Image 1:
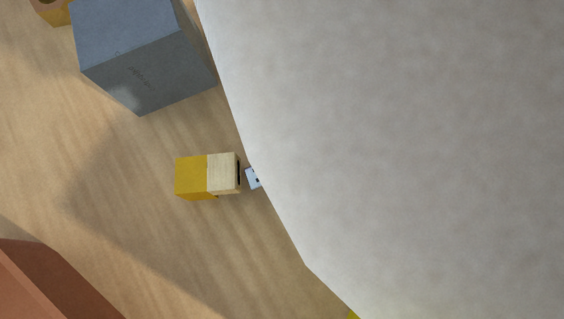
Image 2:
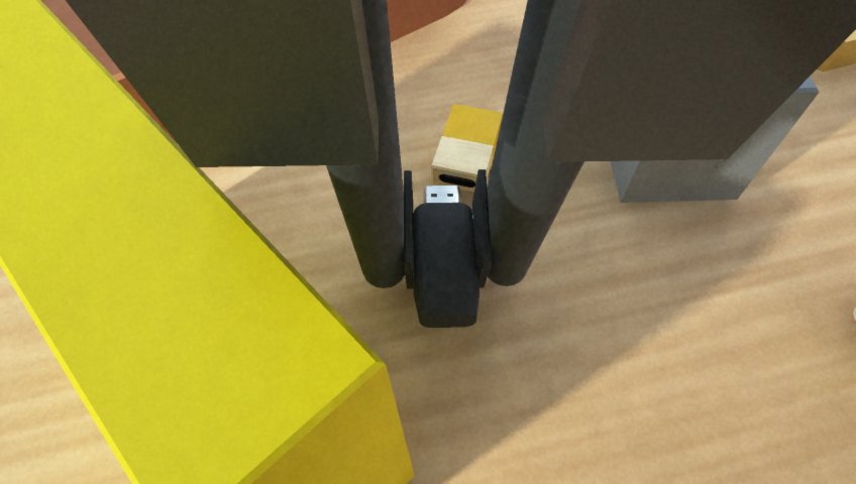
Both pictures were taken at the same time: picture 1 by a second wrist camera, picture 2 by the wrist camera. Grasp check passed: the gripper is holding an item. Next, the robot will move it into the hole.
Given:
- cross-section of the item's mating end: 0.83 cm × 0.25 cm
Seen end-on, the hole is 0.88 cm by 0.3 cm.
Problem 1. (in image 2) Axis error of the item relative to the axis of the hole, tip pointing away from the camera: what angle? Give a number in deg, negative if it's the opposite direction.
11
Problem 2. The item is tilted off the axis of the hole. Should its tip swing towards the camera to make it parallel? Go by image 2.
Yes
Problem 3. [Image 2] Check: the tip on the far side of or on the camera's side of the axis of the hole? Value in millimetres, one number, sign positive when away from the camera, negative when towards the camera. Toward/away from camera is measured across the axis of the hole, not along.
0
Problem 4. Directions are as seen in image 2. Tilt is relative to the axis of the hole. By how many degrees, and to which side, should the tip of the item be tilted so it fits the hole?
15° to the right
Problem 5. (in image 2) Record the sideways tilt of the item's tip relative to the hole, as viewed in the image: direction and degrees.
Left, 15°
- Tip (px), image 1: [248, 179]
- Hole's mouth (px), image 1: [238, 172]
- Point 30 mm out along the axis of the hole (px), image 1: [330, 163]
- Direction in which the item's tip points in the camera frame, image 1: [-0.90, 0.41, 0.17]
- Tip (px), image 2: [441, 188]
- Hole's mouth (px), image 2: [457, 180]
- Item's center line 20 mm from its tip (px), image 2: [444, 257]
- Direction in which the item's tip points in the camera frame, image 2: [-0.02, -0.76, 0.65]
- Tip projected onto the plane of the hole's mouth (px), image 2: [445, 178]
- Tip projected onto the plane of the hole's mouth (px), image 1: [238, 180]
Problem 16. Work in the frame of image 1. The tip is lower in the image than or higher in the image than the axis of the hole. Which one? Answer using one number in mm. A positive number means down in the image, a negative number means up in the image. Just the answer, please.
3
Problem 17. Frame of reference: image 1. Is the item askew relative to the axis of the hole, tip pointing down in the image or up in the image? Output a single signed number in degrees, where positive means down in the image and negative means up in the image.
18
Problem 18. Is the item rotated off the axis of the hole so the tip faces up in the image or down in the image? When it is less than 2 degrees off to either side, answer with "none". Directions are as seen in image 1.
Down
